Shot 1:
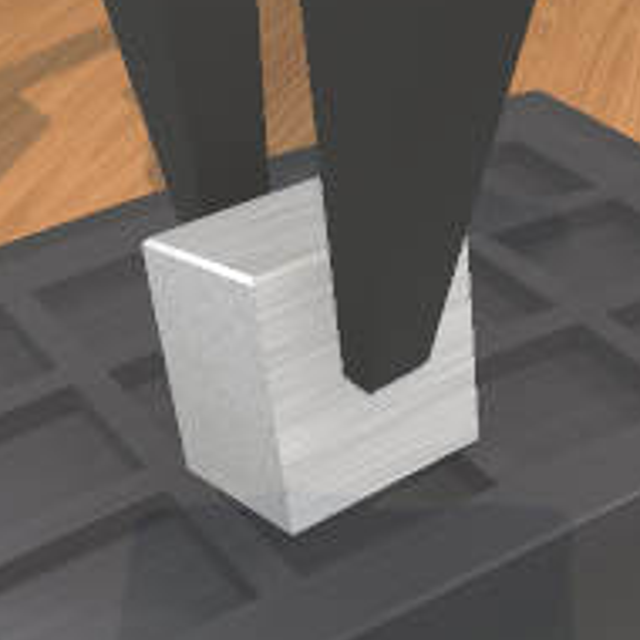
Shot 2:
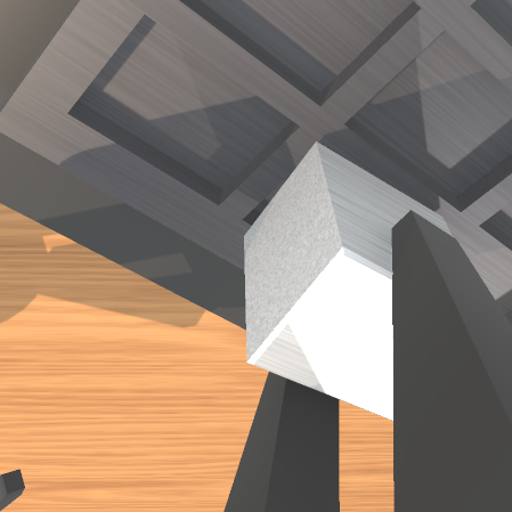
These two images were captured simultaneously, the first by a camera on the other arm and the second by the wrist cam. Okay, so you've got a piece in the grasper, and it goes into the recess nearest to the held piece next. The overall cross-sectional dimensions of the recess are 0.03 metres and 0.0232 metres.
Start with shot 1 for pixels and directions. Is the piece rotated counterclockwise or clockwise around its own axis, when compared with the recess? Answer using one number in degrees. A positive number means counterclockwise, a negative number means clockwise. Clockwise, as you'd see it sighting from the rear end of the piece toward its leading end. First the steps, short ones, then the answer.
Across its leading end, its midline runs from (242,502) to (416,415)
Matched to the recess, that would run from (237,498) to (421,418)
So it's rolled about 5° counterclockwise
=> 5
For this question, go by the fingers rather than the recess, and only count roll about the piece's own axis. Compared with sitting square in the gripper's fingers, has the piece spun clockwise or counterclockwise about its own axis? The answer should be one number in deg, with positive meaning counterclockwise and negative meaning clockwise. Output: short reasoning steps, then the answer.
Across its leading end, its midline runs from (242,502) to (416,415)
Square in the fingers, that would run from (242,502) to (416,415)
So it's rolled about 0°
=> 0
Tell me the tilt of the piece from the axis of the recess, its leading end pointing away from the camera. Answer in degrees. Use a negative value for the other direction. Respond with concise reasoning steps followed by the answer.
If it were straight, the piece would be seen about 51° from end-on
It's seen about 60° from end-on
Its rear end leans 60 - 51 = 9° farther from the camera, so its leading end points closer to the camera
=> -9
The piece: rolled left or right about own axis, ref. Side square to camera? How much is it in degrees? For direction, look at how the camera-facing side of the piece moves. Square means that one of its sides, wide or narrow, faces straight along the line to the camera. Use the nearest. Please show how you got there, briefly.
Across its leading end, its midline runs from (242,502) to (416,415)
Square to the camera, that would run from (223,472) to (443,443)
So it's rolled about 34° right
=> Right, 34 degrees
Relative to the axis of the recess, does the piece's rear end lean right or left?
Left
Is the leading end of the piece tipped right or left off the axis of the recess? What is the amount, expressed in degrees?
Right, 6 degrees
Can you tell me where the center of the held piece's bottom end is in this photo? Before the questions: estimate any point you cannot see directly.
(332,456)
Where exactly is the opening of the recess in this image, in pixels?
(350,477)
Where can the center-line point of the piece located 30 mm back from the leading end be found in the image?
(303,235)
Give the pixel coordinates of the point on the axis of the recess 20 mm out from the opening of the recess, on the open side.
(351,348)
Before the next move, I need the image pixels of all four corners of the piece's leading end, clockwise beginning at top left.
(195,472), (365,391), (471,443), (294,535)
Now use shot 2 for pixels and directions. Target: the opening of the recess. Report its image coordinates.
(342,223)
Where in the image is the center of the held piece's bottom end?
(345,224)
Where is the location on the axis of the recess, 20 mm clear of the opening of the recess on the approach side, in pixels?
(345,304)
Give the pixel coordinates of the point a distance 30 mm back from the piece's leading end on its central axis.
(375,337)
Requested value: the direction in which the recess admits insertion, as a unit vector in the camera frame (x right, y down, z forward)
[-0.05, -0.60, 0.80]
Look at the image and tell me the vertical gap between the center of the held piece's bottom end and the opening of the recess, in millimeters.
2.7 mm
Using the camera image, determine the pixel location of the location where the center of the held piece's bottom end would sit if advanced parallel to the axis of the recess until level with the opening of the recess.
(344,214)
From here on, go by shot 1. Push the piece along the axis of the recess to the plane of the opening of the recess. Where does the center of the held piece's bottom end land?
(333,473)
